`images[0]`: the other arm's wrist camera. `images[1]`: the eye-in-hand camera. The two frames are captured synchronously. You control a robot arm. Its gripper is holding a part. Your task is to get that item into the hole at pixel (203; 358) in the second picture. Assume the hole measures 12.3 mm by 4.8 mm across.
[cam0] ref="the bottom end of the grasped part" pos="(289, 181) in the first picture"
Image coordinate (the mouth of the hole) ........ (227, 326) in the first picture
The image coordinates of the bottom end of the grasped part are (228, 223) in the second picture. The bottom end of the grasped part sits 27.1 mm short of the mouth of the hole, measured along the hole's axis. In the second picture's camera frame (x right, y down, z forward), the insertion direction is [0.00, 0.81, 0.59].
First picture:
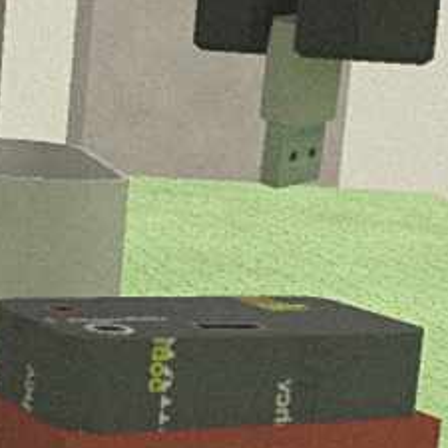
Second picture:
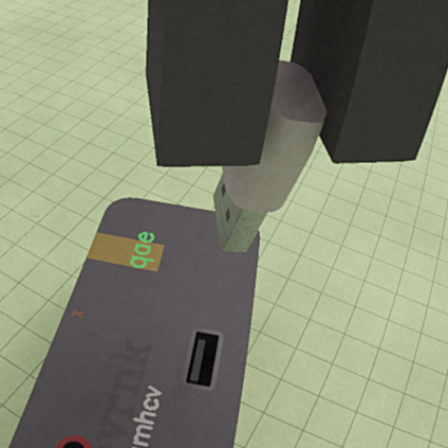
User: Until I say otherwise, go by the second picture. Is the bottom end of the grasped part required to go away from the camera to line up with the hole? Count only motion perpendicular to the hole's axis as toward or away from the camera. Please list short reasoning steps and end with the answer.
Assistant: The second picture: bottom at (228, 223), hole at (203, 358)
The first picture: bottom at (289, 181), hole at (227, 326)
Let g be the gap along the axis, d the offset away from the second picture's camera, and s the offset to the right in the second picture
s ≈ -0.8 mm
In the second picture it looks 23.4 mm out along the axis: 0.52 g + 0.85 d + 0.01 s = 23.4
In the first picture it looks 27.8 mm out along the axis: 0.98 g + 0.09 d - 0.15 s = 27.8
Solving: g = 27.2 mm, d = 10.9 mm
=> No
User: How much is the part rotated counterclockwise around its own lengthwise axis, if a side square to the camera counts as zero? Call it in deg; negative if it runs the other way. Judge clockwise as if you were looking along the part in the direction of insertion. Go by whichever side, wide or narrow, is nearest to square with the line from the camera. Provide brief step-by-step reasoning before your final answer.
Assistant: Across its bottom, its midline runs from (216, 222) to (240, 224)
Square to the camera, that would run from (217, 217) to (240, 229)
So it's rolled about 29° counterclockwise
=> 29
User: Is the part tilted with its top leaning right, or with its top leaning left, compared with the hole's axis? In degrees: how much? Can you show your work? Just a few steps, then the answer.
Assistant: Bottom at (228, 223)
30 mm back along its center line: (290, 90)
If it were straight, that would be at (255, 70)
The difference has a component of 37.6 px right
At about 7.18 px/mm, that's 37.6 / 7.18 = 5.2 mm
Its top leans asin(5.2 / 30) = 10° that way, so its bottom points left
=> 10 degrees right
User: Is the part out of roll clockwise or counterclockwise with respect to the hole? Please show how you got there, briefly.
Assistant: Across its bottom, its midline runs from (216, 222) to (240, 224)
Matched to the hole, that would run from (216, 220) to (240, 227)
So it's rolled about 16° counterclockwise
=> Counterclockwise
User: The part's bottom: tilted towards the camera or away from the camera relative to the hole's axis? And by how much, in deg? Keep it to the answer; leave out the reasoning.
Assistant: 5 degrees away
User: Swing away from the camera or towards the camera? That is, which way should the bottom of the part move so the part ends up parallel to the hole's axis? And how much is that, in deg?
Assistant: 5 degrees towards
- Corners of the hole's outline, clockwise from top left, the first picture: (191, 324), (248, 323), (262, 328), (206, 329)
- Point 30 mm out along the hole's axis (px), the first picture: (242, 164)
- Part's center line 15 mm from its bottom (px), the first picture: (299, 102)
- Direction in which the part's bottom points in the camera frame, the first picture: [-0.04, 0.94, 0.34]
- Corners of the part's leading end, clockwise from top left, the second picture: (212, 195), (235, 197), (246, 253), (220, 251)
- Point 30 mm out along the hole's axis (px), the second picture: (226, 258)
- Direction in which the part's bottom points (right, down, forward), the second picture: [-0.14, 0.71, 0.69]
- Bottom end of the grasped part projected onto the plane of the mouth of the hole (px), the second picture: (209, 314)
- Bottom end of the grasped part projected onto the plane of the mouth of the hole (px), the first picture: (275, 325)
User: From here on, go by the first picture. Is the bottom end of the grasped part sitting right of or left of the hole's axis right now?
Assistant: Right
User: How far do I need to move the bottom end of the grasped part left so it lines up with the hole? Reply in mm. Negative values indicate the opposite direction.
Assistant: 8.6
